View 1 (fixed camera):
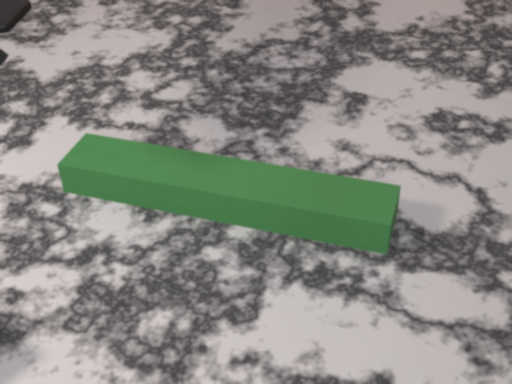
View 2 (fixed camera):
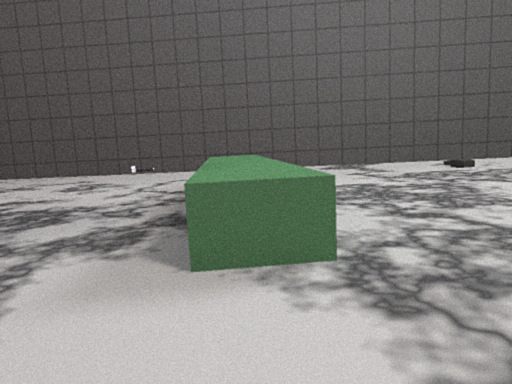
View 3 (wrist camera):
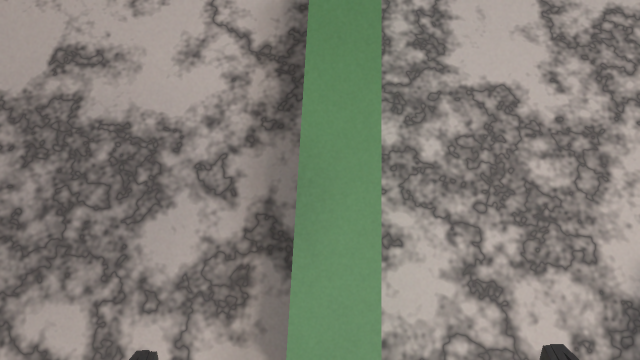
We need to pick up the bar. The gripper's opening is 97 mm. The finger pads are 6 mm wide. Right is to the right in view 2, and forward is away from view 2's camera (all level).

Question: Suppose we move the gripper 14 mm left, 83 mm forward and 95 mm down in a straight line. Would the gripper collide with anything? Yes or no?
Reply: No
